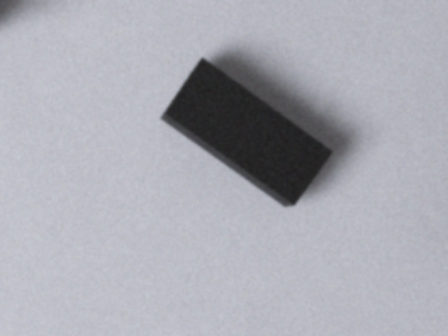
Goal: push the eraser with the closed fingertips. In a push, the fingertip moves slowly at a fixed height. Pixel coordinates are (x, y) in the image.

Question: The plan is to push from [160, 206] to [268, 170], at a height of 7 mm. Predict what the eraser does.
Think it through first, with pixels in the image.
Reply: In the image, it goes mostly right.
The center of mass is at [244, 134].
The push's line passes below the center of mass.
Pushing right, below the center of mass, turns it counterclockwise.
Answer: It slides, and turns counterclockwise by about 30° (seen from above).
